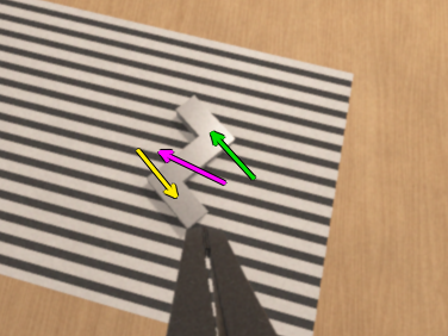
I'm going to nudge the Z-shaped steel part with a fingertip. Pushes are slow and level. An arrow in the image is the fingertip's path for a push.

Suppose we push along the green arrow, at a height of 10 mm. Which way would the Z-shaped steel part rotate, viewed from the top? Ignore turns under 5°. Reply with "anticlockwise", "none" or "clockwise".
anticlockwise
